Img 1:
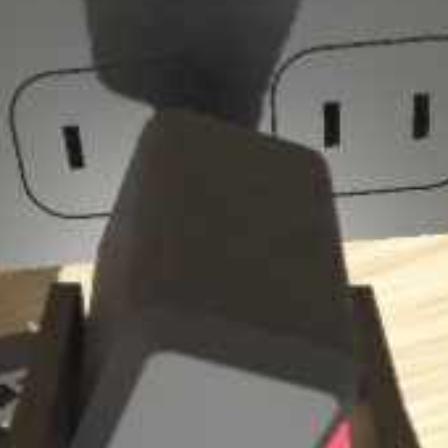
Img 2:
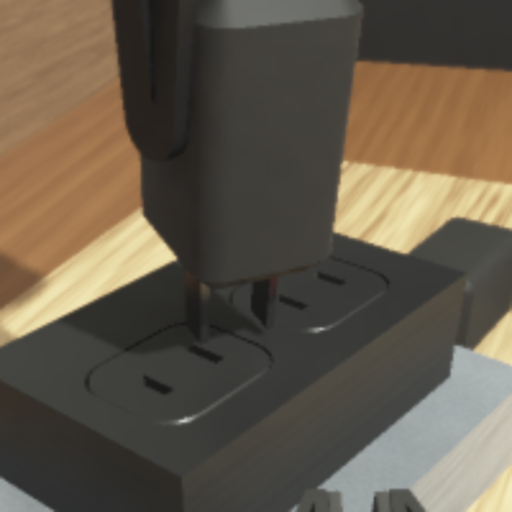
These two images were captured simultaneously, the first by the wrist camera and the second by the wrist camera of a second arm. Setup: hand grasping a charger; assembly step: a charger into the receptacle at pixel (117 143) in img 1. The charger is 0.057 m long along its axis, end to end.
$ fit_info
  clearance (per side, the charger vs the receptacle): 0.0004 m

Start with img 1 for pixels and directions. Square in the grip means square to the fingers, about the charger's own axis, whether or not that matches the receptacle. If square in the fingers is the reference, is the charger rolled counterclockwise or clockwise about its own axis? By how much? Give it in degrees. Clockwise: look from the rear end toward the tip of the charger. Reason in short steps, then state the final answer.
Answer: Across its tip, its midline runs from (162, 125) to (256, 154)
Square in the fingers, that would run from (160, 139) to (260, 140)
So it's rolled about 20° clockwise
Answer: Clockwise, 20°
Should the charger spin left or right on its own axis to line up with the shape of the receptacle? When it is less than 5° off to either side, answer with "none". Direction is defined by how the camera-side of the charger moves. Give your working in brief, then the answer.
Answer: Across its tip, its midline runs from (162, 125) to (256, 154)
Matched to the receptacle, that would run from (160, 143) to (260, 136)
So it's rolled about 25° right
Answer: Left
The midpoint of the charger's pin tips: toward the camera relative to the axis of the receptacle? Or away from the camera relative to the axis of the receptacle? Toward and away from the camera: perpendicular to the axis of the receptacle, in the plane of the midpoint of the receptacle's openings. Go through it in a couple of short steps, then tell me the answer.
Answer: Img 1: tip at (210, 140), receptacle at (117, 143)
Img 2: tip at (229, 327), receptacle at (180, 369)
Let g be the gap along the axis, d the offset away from img 1's camera, and s the offset to the right in img 1
s ≈ 13.2 mm
In img 1 it looks -2.3 mm out along the axis: 0.45 g + 0.89 d - 0.09 s = -2.3
In img 2 it looks 6.8 mm out along the axis: 0.85 g - 0.42 d + 0.32 s = 6.8
Solving: g = 1.9 mm, d = -2.2 mm
Answer: Toward
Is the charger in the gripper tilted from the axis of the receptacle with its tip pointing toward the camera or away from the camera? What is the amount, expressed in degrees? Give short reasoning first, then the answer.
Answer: Tip at (210, 140)
50 mm back along its center line: (208, 399)
If it were straight, that would be at (221, 363)
The difference has a component of 38.5 px away from the camera
At about 7.77 px/mm, that's 38.5 / 7.77 = 5.0 mm
Its rear end leans asin(5.0 / 50) = 6° that way, so its tip points toward the camera
Answer: Toward, 6°
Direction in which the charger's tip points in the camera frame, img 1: [0.02, -0.61, 0.80]
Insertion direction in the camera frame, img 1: [0.00, -0.52, 0.85]
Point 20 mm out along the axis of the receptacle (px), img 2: (173, 258)
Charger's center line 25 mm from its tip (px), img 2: (235, 193)
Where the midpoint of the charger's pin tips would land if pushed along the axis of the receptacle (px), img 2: (229, 337)
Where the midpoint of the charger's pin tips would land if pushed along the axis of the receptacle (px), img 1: (209, 133)
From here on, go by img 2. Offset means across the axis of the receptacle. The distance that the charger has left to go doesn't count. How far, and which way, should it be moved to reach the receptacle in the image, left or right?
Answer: 8.8 mm left
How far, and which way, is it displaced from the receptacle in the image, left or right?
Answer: 8.8 mm right
